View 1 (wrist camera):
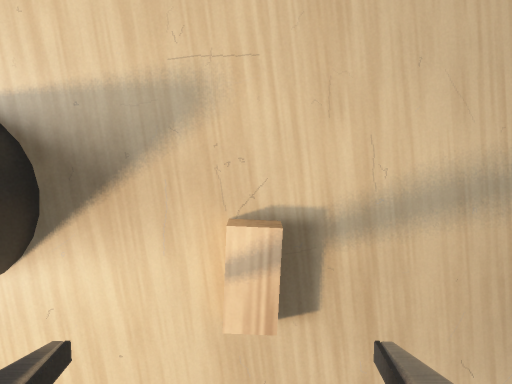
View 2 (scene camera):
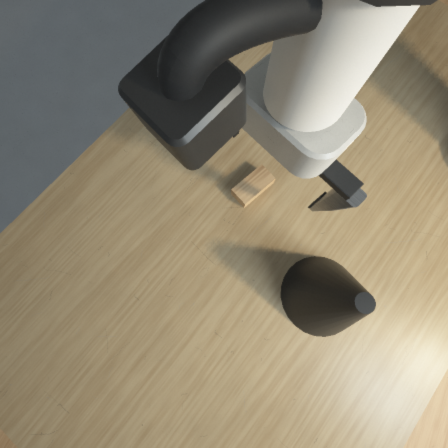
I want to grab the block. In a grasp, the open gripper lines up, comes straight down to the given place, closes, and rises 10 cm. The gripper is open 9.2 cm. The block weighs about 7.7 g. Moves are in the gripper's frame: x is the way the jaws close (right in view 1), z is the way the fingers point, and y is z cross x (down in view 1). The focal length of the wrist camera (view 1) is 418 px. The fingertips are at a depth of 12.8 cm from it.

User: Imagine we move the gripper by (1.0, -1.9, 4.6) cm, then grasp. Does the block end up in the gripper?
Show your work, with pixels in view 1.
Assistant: Open fingertips: (143, 249) and (369, 249)
Their height above the table: 0.4 cm
Way in: clear.
The fingers overlap it by 1.0 cm from their tips.
Width at the pads: 2.1 cm
Once gripped, the pads press on it head-on.
Weight: about 7.7 g
Center of mass: (252, 275), 1.0 cm horizontally from the middle of where it's gripped
The pads can hold that.
Answer: Yes.

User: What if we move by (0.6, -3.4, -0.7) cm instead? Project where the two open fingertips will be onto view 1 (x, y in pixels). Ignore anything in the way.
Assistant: (74, 247) and (407, 247)
